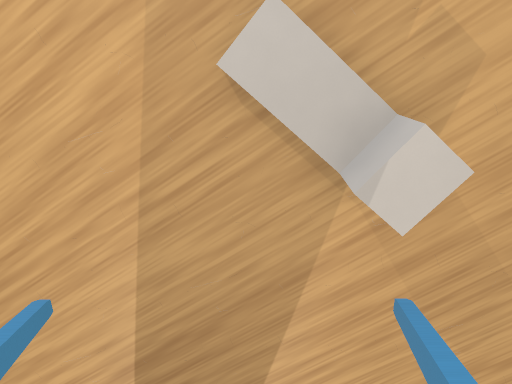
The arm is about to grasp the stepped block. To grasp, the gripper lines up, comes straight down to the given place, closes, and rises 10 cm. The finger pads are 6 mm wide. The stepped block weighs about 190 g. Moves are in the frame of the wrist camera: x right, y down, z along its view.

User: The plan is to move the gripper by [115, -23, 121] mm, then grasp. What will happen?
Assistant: It slips out as the fingers close.

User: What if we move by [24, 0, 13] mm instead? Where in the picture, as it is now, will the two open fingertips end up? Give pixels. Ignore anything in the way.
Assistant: [141, 292] and [448, 291]

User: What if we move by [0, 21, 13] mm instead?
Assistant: [73, 350] and [378, 351]
